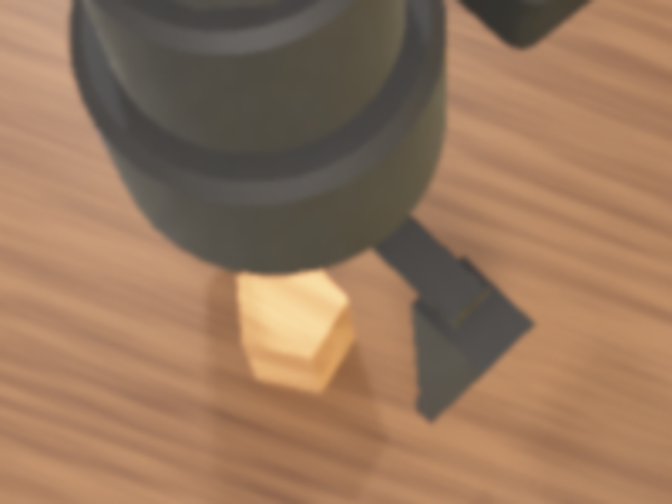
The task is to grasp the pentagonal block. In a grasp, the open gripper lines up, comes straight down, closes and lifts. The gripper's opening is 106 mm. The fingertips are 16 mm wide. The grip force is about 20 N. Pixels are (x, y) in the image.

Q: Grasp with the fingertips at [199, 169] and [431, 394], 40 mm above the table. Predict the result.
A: It's held firmly, and lifts cleanly.
